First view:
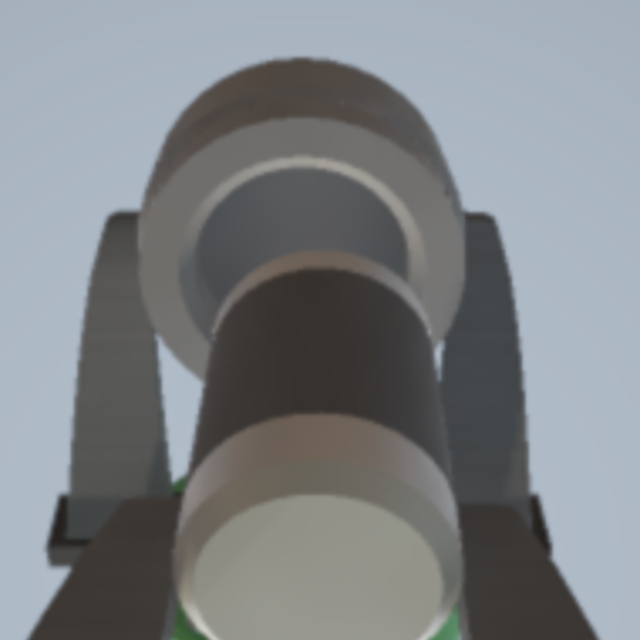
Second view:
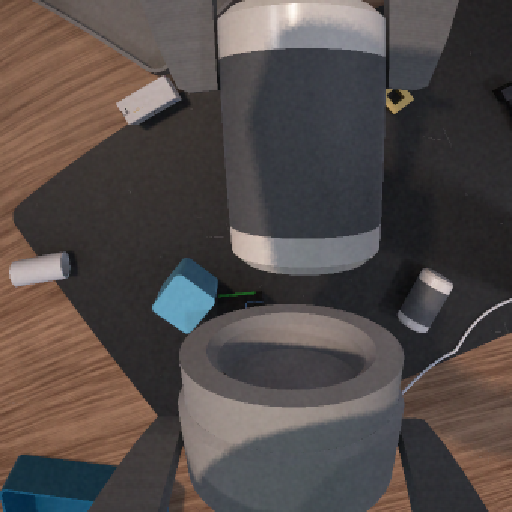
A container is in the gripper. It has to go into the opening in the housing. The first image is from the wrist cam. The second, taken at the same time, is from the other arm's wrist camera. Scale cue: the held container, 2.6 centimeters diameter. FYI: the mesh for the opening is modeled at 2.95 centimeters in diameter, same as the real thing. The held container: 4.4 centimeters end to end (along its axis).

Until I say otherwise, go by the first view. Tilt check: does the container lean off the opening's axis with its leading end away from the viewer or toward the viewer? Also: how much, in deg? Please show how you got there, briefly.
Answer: If it were straight, the container would be seen about 28° from end-on
It's seen about 30° from end-on
Its tail end leans 30 - 28 = 2° away from the viewer, so its leading end points toward the viewer
Answer: toward, 2°

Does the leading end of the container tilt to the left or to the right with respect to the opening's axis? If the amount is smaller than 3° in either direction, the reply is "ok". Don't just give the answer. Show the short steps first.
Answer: Leading end at (322, 340)
30 mm back along its center line: (319, 493)
If it were straight, that would be at (329, 485)
The difference has a component of 10.0 px to the left
At about 10.28 px/mm, that's 10.0 / 10.28 = 1.0 mm
Its tail end leans asin(1.0 / 30) = 2° that way, so its leading end points to the right
Answer: ok
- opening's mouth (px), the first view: (302, 273)
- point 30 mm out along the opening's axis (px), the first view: (303, 385)
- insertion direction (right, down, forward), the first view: [-0.01, -0.65, 0.76]
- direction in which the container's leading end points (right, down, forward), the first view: [0.02, -0.67, 0.74]
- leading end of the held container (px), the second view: (305, 254)
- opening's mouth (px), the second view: (291, 345)
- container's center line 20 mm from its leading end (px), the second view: (304, 144)
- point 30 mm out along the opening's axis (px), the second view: (293, 192)
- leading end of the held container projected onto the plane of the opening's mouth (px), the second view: (303, 346)
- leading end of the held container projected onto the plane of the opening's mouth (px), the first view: (319, 276)
